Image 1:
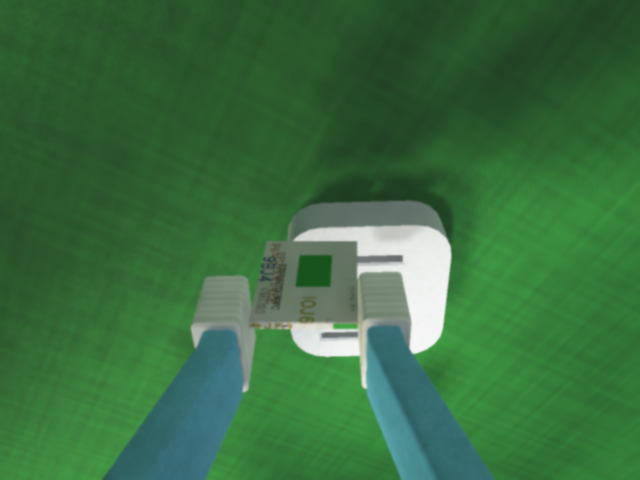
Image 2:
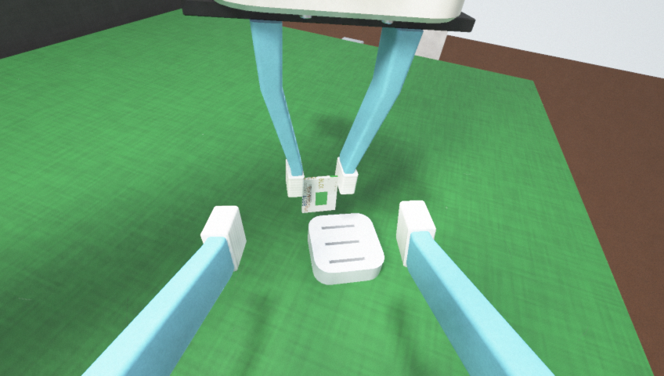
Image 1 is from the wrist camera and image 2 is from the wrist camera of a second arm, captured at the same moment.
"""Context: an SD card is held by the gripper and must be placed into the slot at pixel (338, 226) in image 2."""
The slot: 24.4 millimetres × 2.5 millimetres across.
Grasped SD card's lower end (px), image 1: (312, 243)
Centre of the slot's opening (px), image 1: (361, 260)
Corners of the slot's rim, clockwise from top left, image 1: (318, 258), (403, 256), (403, 263), (318, 265)
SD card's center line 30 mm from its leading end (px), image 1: (304, 320)
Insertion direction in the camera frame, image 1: [0.00, -0.55, 0.84]
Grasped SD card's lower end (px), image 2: (318, 210)
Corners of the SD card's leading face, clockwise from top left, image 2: (301, 211), (334, 207), (335, 209), (302, 213)
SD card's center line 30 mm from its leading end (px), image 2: (319, 179)
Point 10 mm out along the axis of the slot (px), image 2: (340, 216)
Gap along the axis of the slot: 6.7 mm
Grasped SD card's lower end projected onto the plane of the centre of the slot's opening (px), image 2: (317, 216)
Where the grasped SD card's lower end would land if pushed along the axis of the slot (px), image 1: (312, 230)
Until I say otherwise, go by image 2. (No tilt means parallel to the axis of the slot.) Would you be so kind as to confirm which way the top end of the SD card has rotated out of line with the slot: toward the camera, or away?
Toward
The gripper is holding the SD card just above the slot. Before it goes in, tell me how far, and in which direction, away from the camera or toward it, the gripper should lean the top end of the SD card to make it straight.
2 degrees, away from the camera
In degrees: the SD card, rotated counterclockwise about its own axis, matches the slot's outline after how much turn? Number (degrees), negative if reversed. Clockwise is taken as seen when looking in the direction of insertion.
0
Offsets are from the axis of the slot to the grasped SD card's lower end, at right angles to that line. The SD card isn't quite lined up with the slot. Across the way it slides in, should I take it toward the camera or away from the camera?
toward
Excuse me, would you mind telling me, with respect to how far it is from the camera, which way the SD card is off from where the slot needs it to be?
Too far from the camera
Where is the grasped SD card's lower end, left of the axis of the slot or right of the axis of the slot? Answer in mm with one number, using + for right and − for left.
-16.0
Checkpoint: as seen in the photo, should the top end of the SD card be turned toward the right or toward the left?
right
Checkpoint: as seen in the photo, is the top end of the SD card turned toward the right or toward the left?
left
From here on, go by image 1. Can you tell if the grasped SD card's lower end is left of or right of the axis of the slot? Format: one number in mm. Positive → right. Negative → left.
-13.3
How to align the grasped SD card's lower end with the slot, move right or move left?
Right
